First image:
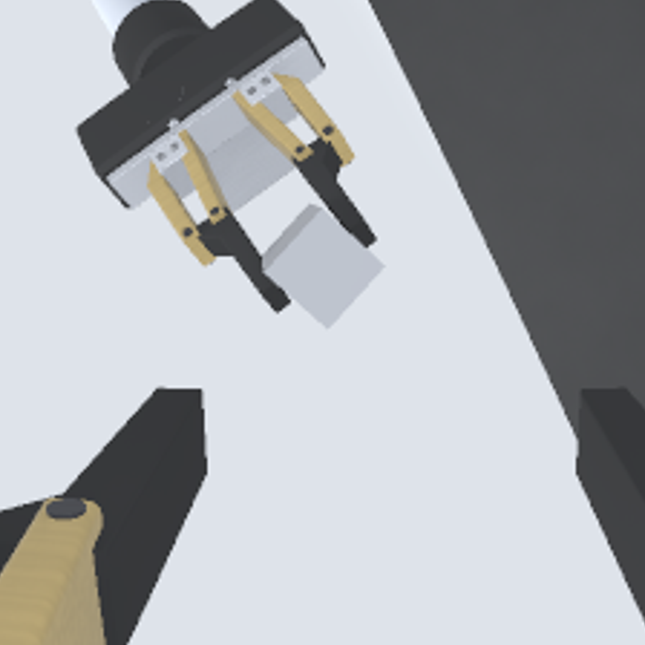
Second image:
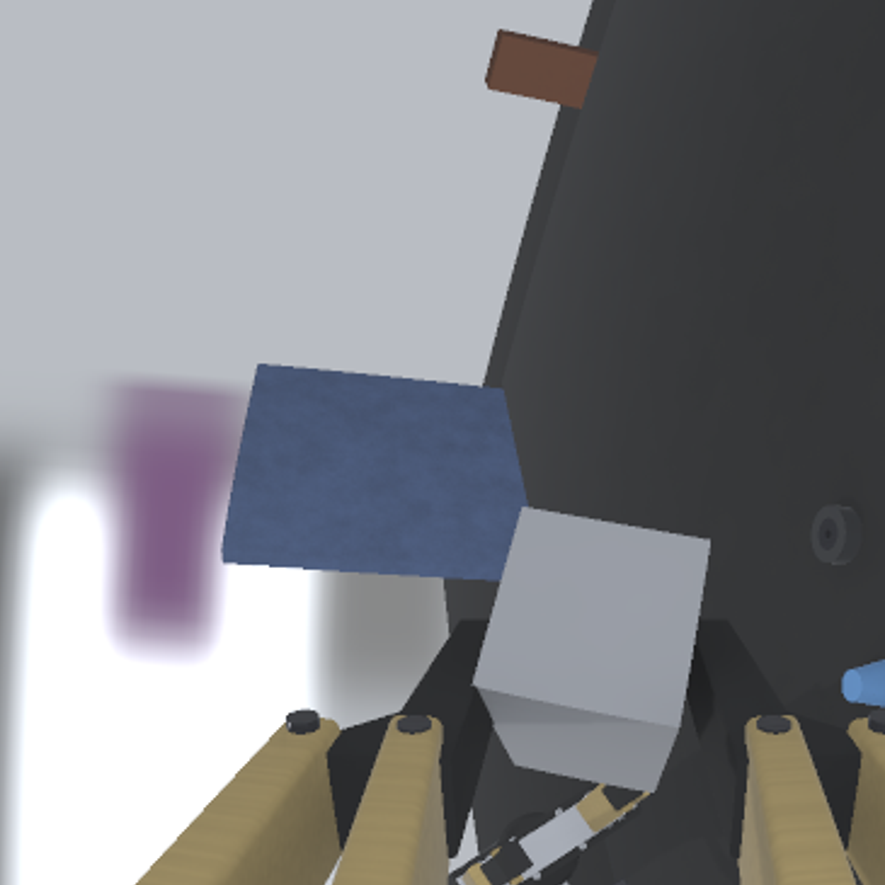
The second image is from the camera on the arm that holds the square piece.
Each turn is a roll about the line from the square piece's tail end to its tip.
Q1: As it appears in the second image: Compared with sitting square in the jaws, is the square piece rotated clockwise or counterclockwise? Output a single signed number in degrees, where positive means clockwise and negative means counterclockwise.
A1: 11.8

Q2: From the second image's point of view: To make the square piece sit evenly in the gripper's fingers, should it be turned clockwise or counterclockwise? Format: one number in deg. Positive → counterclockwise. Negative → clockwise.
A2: 11.8

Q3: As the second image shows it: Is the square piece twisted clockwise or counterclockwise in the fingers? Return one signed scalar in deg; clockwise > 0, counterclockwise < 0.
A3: 11.8

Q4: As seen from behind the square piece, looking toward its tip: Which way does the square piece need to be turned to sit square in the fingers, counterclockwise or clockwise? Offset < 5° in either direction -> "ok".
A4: counterclockwise
